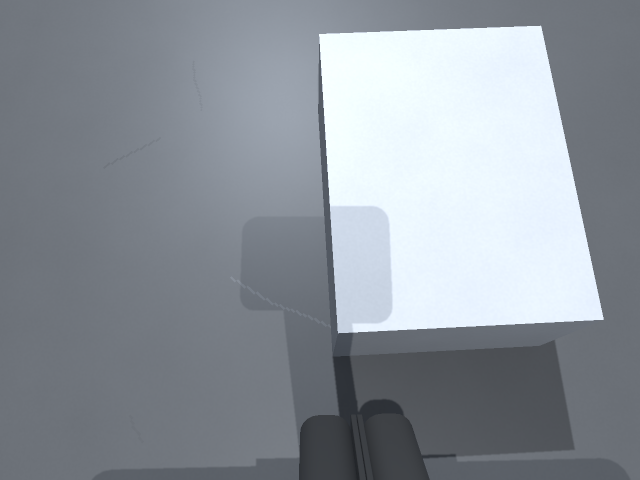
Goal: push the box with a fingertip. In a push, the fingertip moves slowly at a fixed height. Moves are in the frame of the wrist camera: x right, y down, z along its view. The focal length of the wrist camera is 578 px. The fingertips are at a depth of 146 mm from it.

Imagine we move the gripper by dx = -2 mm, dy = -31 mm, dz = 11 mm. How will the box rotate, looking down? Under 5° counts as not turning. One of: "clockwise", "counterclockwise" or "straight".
clockwise
